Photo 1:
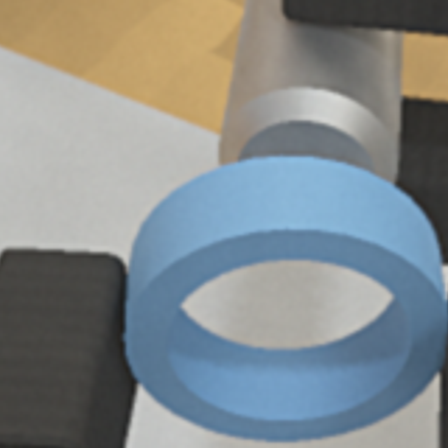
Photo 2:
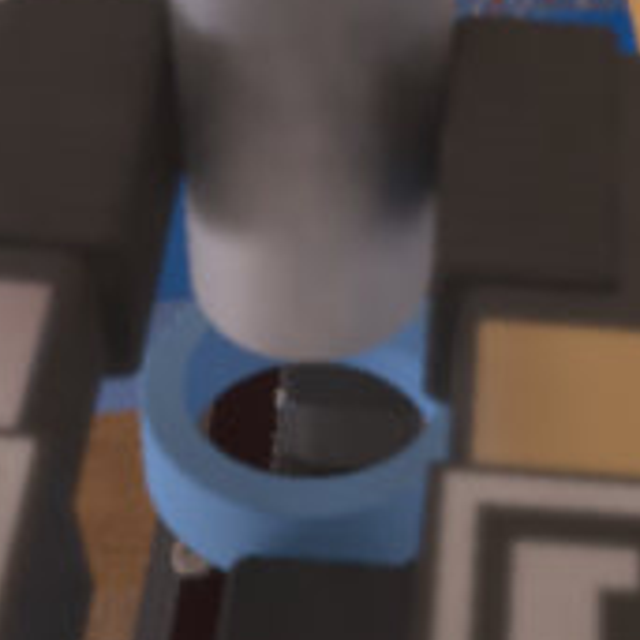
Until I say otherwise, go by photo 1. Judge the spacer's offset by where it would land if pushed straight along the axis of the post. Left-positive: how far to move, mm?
-0.8 mm

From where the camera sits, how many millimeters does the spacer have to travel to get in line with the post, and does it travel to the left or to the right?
0.8 mm, to the right

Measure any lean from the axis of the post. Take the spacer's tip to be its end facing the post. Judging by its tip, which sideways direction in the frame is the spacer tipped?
Left

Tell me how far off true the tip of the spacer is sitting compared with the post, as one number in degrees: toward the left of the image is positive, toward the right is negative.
7°

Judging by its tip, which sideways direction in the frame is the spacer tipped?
Left
